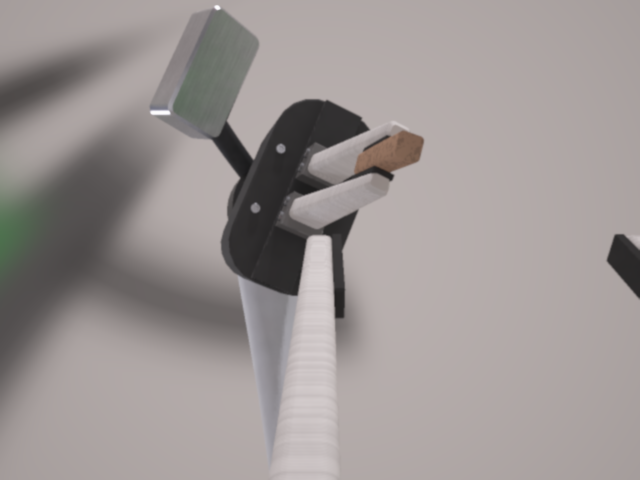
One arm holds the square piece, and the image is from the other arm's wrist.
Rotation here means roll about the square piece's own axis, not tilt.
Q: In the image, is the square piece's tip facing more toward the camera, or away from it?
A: Toward
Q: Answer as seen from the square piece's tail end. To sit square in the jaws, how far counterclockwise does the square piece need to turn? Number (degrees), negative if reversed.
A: 7.6
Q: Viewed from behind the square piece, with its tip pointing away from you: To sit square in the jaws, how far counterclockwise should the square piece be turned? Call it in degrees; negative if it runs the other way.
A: 7.6
